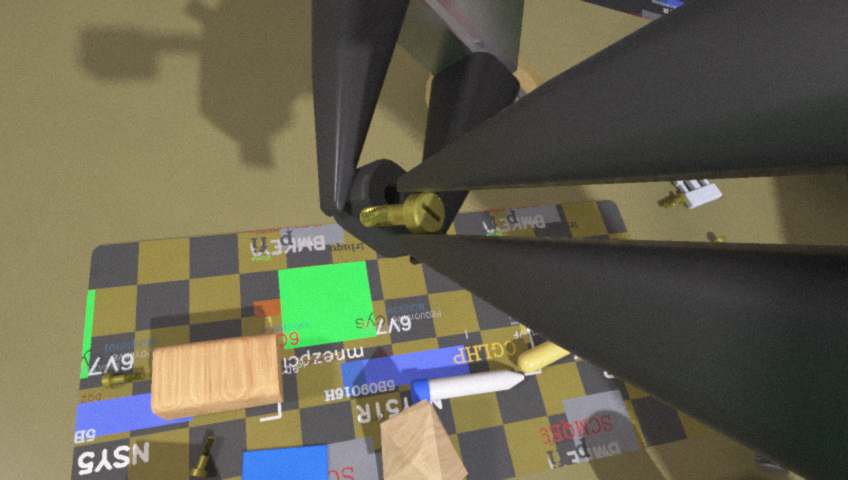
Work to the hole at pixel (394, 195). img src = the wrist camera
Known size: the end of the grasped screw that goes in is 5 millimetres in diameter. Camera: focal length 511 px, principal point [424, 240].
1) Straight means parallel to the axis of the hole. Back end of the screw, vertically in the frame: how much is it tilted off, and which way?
7.4°, down
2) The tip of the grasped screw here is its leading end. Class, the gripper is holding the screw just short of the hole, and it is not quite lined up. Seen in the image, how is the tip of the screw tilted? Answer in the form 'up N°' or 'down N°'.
up 7.4°
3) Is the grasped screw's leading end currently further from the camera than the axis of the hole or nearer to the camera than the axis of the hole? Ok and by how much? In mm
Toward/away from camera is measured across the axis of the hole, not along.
nearer, 11.8 mm
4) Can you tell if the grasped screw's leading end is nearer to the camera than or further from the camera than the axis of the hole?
nearer
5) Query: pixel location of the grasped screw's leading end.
[367, 217]
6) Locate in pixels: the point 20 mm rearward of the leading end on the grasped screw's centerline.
[422, 213]
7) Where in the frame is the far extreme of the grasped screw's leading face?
[374, 214]
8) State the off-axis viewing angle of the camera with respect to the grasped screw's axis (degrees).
37.8°
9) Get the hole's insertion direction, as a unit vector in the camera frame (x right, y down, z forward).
[-0.68, 0.14, 0.72]
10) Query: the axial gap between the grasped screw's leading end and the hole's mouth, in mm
1.2 mm
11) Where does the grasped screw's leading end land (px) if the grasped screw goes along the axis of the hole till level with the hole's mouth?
[364, 217]
